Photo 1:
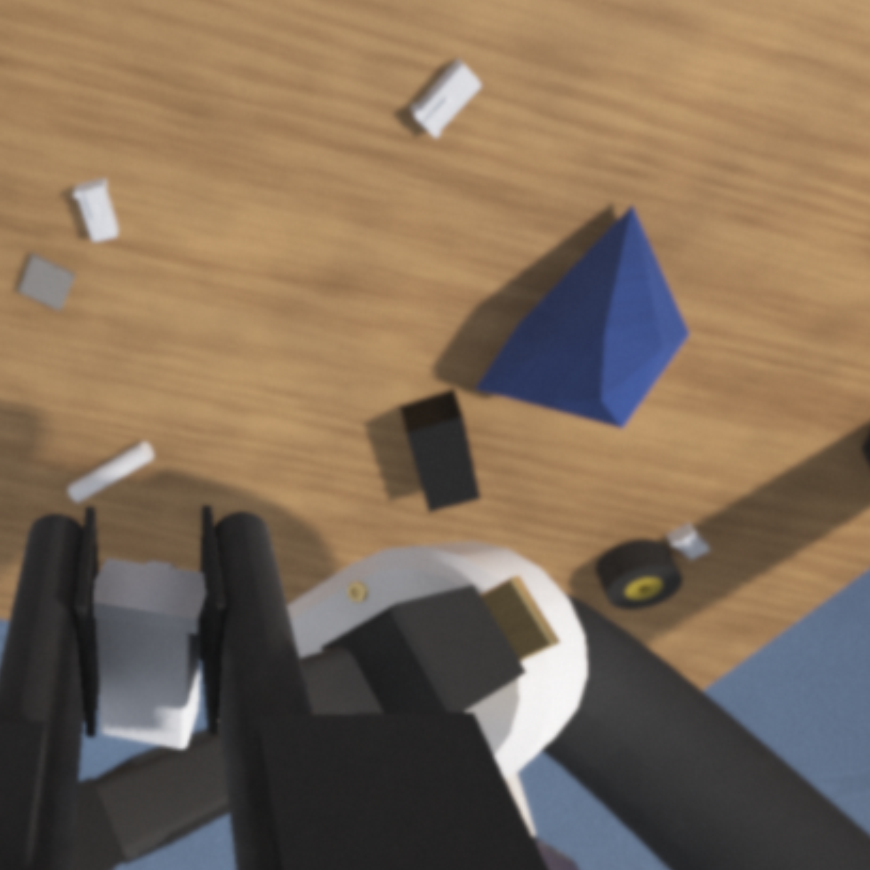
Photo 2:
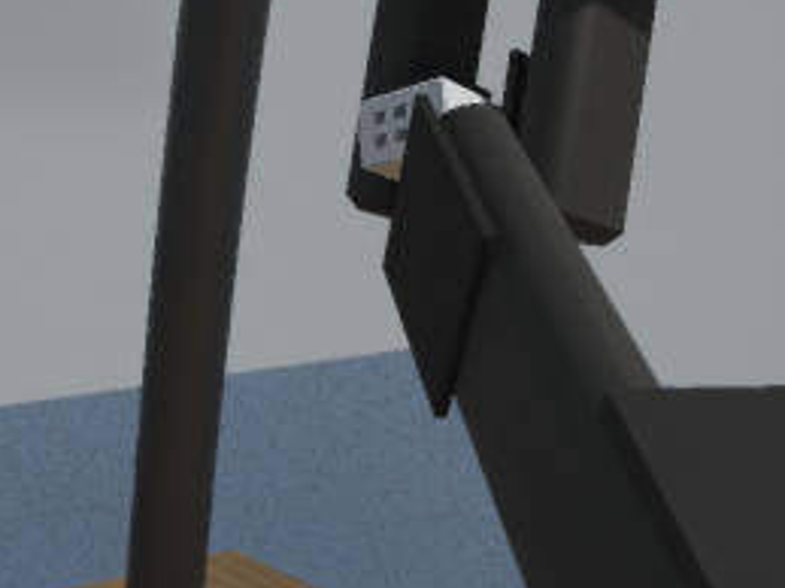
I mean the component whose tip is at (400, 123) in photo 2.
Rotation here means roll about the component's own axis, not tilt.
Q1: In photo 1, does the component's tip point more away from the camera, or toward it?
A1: Away
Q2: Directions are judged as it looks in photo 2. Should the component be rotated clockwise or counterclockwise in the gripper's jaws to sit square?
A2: Clockwise
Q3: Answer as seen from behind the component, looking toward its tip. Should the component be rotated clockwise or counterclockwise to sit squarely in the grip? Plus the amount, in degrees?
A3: 15° counterclockwise
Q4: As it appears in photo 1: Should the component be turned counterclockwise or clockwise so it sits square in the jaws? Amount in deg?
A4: 15° counterclockwise
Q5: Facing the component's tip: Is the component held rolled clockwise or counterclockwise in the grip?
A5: Counterclockwise
